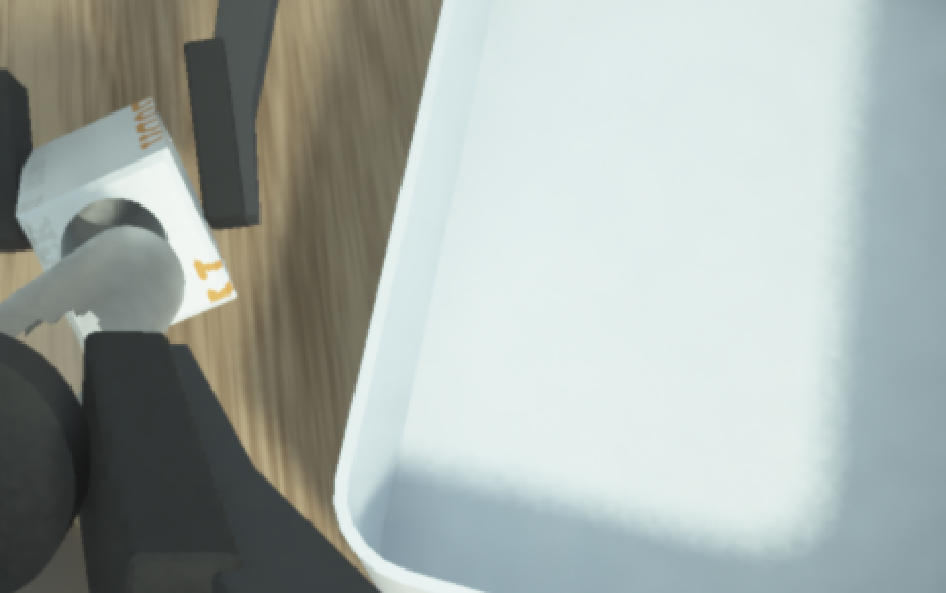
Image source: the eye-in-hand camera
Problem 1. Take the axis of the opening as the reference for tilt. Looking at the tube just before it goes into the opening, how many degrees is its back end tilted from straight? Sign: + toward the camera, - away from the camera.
+11.5°

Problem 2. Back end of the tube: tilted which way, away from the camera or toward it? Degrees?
Toward the camera, 11.5°

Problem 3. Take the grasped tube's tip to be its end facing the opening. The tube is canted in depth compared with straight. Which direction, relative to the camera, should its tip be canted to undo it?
Toward the camera

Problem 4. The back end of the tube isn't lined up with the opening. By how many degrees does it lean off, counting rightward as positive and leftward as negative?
-9.7°

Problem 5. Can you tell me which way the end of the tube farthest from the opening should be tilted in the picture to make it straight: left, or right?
Right

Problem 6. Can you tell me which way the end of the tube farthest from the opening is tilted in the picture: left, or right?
Left

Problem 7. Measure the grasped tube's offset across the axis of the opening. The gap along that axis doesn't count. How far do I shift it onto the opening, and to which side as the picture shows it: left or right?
1.9 mm to the left
